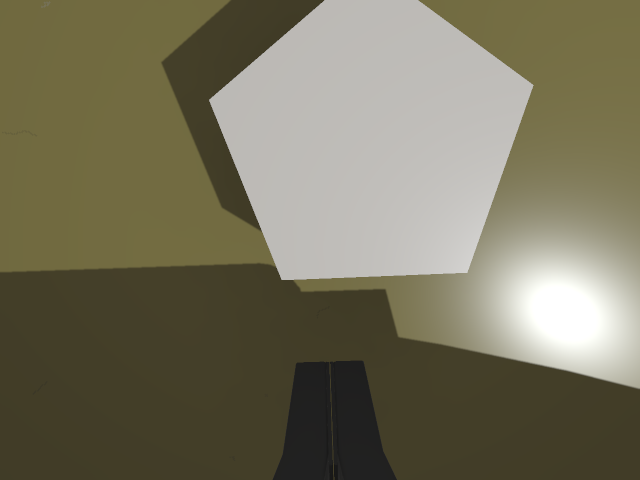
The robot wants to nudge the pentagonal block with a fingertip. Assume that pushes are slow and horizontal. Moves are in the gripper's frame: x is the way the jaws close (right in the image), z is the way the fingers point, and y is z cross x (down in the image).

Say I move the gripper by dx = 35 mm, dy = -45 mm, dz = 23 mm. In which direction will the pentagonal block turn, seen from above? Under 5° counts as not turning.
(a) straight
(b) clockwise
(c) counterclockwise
c
